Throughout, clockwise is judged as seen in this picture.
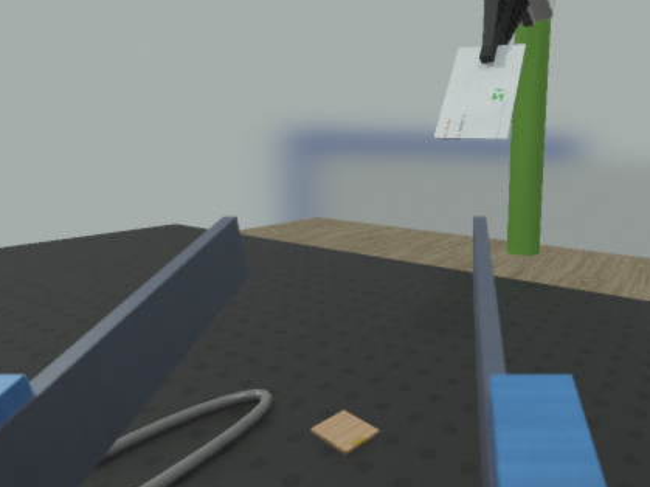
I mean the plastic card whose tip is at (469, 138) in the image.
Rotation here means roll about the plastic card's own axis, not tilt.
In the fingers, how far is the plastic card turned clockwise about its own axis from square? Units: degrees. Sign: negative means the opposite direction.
9
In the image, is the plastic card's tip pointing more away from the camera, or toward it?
Toward
